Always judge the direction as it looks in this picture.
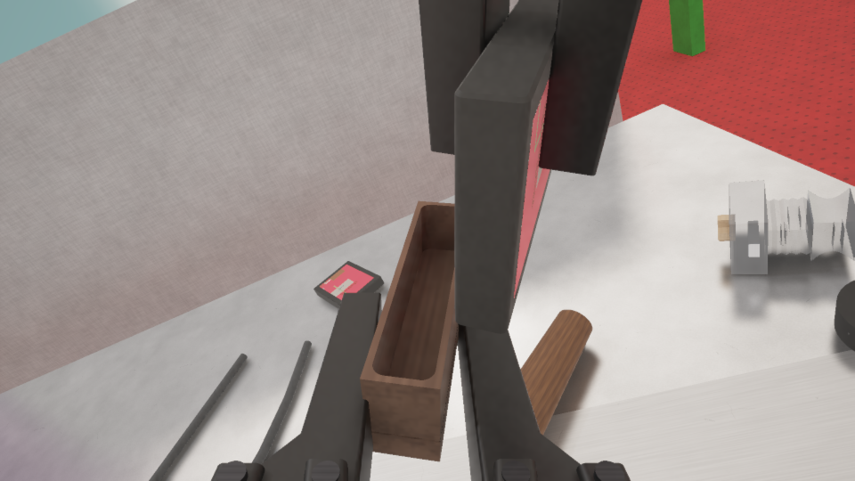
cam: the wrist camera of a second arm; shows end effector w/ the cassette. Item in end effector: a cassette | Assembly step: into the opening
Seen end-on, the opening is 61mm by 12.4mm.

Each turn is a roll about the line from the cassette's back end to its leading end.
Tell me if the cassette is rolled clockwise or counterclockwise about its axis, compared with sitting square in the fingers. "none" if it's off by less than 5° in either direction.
none
